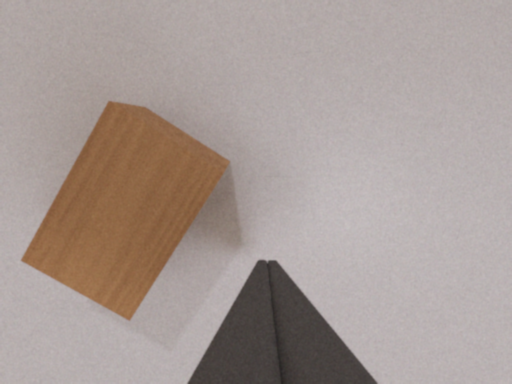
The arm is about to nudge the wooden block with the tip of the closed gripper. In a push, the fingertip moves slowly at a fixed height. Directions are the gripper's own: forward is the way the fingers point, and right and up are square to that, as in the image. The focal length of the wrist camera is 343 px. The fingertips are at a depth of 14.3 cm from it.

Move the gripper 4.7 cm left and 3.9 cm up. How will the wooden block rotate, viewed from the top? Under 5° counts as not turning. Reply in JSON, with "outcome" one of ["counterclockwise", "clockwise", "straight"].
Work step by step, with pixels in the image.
The push goes from (266, 276) to (149, 183).
In the image, it goes mostly left.
The center of mass is at (138, 204). Projected to the push's height, it's at (129, 210).
The push's line passes above the center of mass.
Pushing left, above the center of mass, turns it counterclockwise.
Answer: {"outcome": "counterclockwise"}

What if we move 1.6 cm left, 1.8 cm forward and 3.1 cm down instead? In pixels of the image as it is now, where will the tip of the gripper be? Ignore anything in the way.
(231, 320)

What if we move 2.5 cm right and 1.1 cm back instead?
(332, 289)

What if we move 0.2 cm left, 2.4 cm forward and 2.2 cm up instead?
(261, 210)

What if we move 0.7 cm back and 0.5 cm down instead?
(267, 295)

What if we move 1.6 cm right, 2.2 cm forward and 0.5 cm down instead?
(297, 267)

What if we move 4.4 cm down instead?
(264, 369)
